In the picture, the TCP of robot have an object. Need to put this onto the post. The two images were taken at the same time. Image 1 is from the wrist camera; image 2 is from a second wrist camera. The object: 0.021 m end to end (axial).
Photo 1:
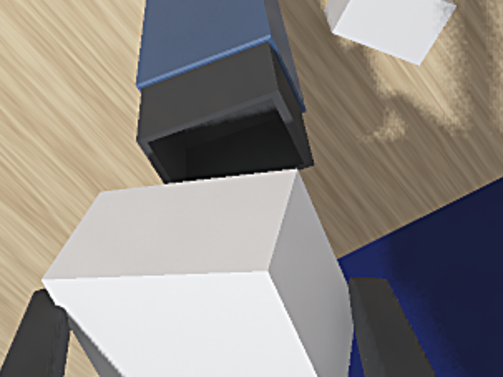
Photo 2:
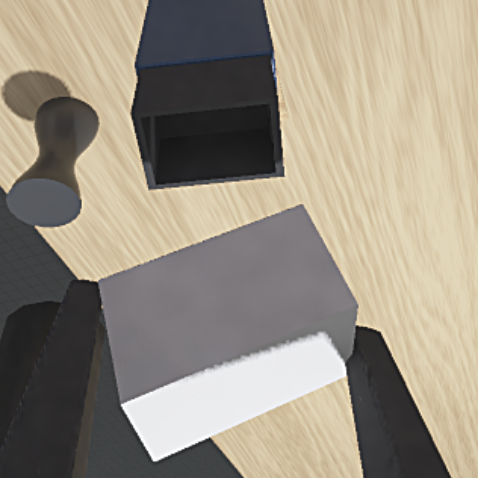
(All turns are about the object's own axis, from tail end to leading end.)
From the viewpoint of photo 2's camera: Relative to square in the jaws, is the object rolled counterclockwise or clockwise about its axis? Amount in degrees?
Counterclockwise, 22°

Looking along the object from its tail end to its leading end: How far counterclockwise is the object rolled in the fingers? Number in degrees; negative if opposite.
+22
